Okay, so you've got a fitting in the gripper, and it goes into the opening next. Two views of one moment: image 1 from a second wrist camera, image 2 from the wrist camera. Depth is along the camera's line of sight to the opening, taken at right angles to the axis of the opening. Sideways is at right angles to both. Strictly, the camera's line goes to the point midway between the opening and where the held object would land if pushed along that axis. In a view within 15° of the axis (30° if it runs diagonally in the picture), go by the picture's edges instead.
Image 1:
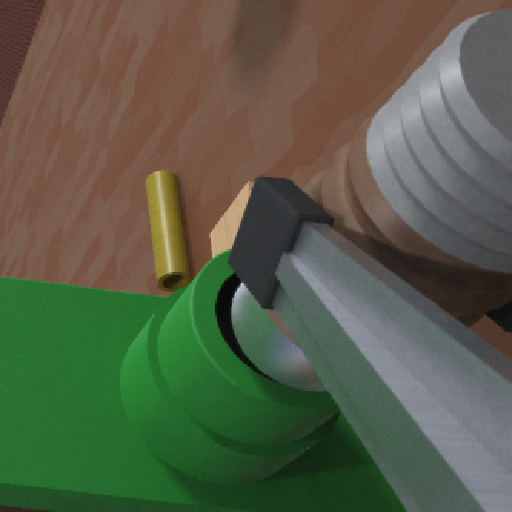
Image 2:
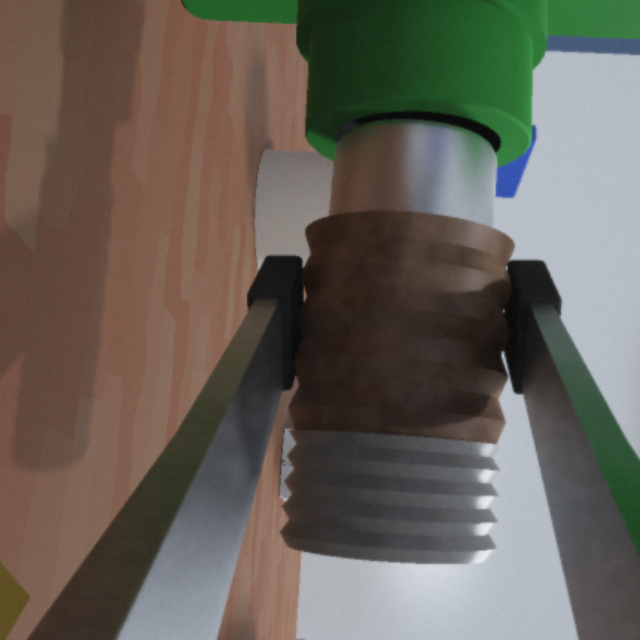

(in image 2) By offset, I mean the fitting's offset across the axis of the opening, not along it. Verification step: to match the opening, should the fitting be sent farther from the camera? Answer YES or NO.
YES
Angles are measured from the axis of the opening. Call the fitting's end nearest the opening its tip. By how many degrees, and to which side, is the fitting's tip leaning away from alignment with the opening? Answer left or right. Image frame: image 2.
2 degrees, right
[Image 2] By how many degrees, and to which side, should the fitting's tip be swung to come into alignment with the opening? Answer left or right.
2 degrees, left
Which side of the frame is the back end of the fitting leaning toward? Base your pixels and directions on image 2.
Left
